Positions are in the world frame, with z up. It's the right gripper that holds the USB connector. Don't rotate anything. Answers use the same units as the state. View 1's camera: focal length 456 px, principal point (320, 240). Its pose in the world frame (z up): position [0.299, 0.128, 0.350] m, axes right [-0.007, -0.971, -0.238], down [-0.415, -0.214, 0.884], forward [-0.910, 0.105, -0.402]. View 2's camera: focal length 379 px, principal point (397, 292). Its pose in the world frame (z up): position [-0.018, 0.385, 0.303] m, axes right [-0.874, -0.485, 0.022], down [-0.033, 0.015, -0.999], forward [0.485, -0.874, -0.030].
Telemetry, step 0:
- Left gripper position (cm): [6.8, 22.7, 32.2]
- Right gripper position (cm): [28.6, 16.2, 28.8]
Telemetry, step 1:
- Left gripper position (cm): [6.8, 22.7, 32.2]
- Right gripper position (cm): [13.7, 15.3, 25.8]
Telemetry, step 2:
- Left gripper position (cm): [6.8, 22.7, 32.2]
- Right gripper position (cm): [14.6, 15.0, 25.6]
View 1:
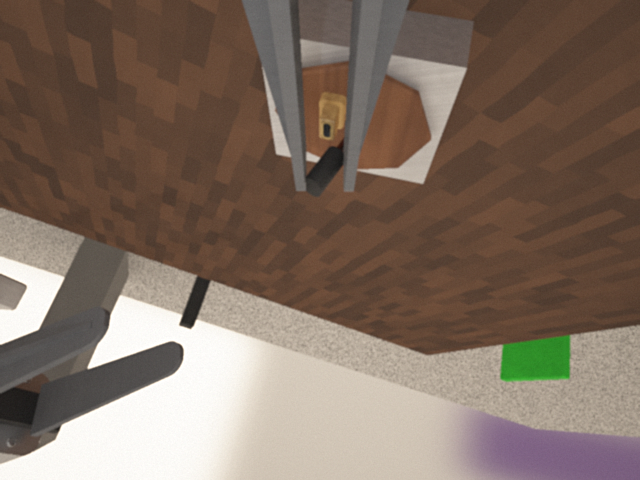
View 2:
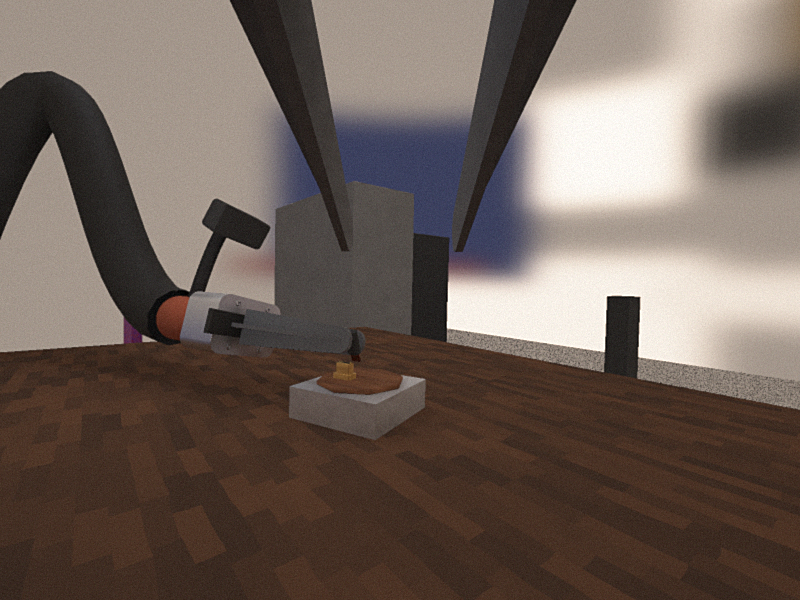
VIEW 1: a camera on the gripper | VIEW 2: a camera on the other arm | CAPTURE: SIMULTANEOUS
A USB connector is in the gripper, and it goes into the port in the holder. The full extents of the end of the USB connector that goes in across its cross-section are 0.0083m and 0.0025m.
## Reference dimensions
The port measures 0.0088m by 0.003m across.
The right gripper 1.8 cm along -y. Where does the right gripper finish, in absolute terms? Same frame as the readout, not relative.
[14.6, 13.2, 25.6]
